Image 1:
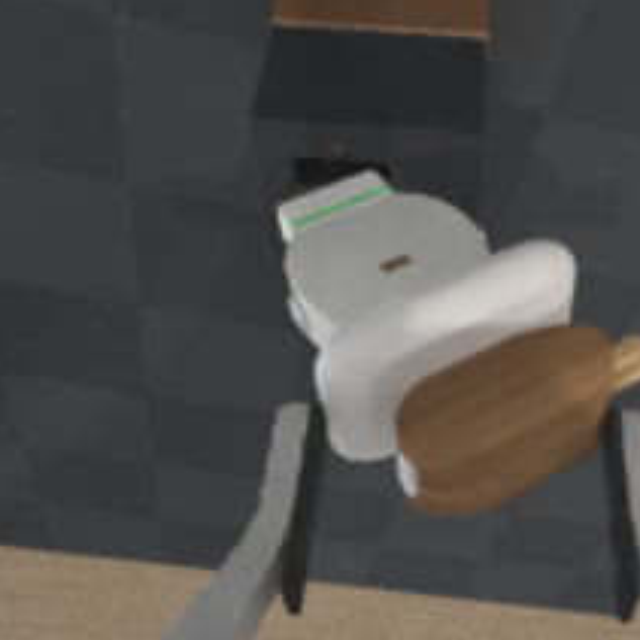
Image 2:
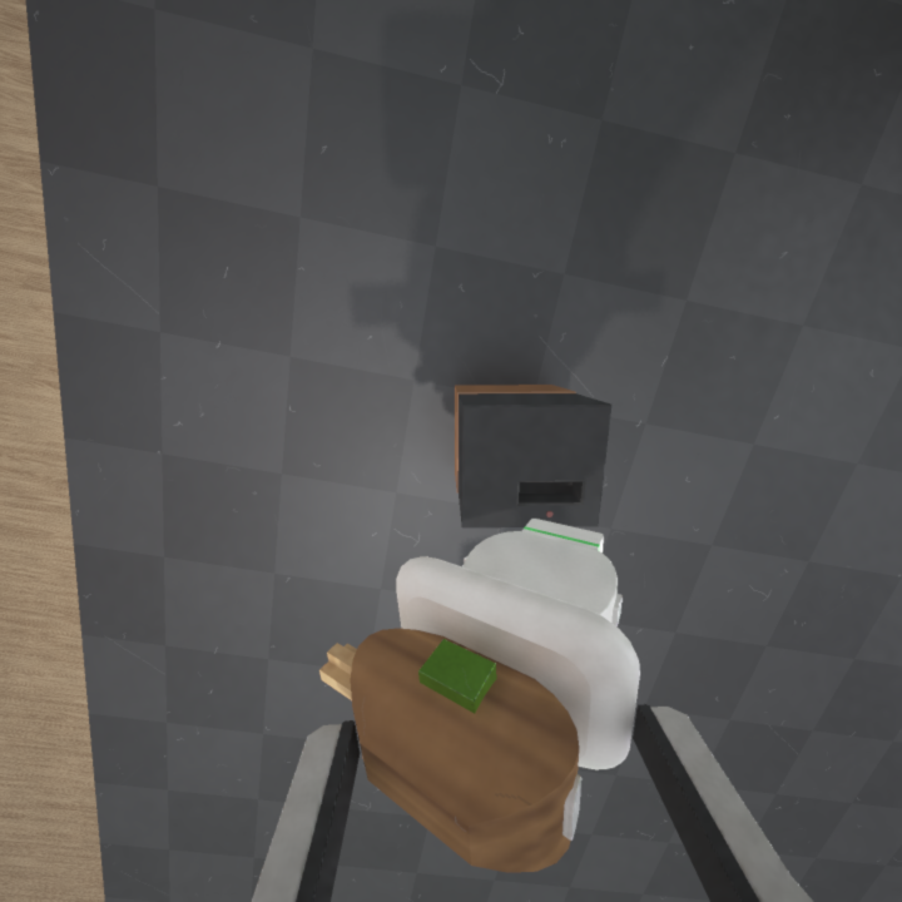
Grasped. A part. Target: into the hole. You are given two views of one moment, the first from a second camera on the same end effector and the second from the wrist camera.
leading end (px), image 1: [327, 201]
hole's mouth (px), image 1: [340, 175]
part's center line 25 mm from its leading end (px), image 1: [394, 282]
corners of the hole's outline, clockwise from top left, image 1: [288, 158], [390, 164], [390, 191], [292, 186]
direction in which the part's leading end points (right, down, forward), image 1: [-0.54, -0.66, 0.52]
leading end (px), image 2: [566, 535]
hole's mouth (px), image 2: [550, 493]
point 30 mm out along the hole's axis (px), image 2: [588, 541]
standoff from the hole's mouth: 15 mm
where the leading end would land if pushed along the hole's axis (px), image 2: [550, 512]
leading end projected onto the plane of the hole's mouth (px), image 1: [336, 148]
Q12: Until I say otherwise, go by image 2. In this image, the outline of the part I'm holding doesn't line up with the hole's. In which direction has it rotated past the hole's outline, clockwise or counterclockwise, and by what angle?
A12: Counterclockwise, 2°.
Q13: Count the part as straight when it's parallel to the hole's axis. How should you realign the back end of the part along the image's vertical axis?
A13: Tilt it up
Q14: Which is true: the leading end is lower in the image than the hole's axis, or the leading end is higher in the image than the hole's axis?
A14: lower
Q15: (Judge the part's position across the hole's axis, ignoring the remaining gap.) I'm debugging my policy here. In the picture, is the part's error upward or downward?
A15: Downward
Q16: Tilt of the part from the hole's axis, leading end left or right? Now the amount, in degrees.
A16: 34° right
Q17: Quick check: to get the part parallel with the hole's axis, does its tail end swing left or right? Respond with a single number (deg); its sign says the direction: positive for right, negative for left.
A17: 34
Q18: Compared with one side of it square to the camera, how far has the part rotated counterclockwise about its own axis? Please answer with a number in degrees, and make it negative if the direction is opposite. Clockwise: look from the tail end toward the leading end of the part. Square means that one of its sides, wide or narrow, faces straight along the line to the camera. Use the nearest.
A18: 22
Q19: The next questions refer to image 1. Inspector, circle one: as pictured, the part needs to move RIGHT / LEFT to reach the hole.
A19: Right
